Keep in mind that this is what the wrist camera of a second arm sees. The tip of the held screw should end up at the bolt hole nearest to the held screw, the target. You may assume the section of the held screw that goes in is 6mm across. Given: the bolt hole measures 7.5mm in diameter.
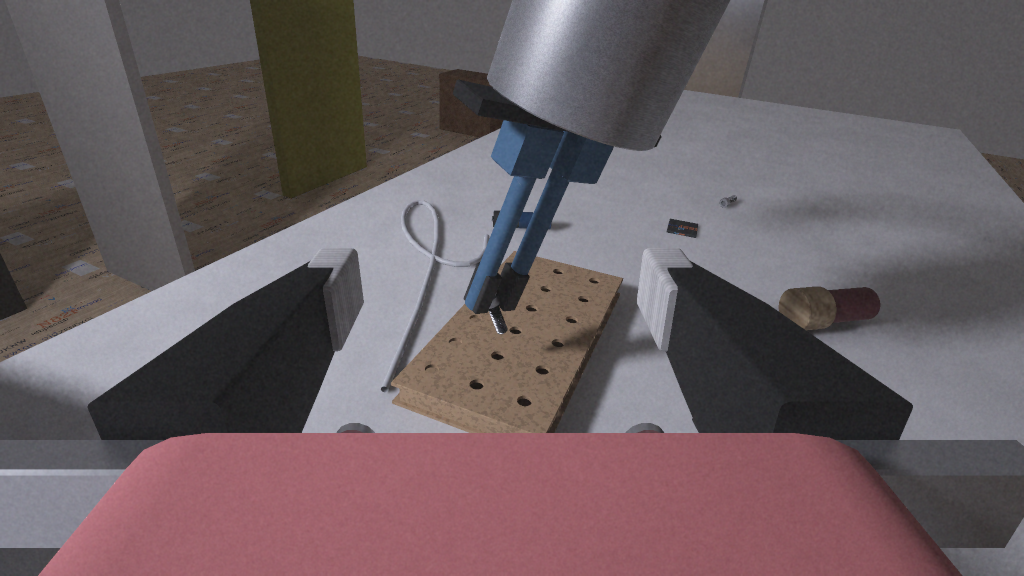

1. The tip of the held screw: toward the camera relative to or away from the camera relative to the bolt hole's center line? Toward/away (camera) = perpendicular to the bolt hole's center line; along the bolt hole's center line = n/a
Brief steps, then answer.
Tip at (502, 331), bolt hole at (497, 355)
Gap along the axis ≈ 19.4 mm
Pushed straight in, it lands at (500, 360)
Its miss has a component of 4.4 px toward the camera
Scale that way ≈ 1.17 px/mm
Offset = 4.4 / 1.17 = 3.8 mm
So: Toward
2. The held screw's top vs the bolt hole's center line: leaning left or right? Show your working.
Tip at (502, 331)
10 mm back along its center line: (496, 315)
If it were straight, that would be at (503, 315)
The difference has a component of 6.9 px left
At about 1.95 px/mm, that's 6.9 / 1.95 = 3.5 mm
Its top leans asin(3.5 / 10) = 20° that way, so its tip points right
So: Left
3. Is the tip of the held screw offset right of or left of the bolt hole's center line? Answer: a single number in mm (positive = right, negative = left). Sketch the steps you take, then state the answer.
Tip at (502, 331), bolt hole at (497, 355)
Gap along the axis ≈ 19.4 mm
Pushed straight in, it lands at (500, 360)
Its miss has a component of 3.2 px right
Scale that way ≈ 1.84 px/mm
Offset = 3.2 / 1.84 = 1.7 mm
So: 1.7
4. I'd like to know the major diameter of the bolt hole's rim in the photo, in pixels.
14 px
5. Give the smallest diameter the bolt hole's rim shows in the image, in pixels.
9 px
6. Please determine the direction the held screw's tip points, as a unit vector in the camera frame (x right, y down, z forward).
[0.30, 0.82, 0.49]
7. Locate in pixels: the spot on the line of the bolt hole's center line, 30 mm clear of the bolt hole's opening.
(500, 310)
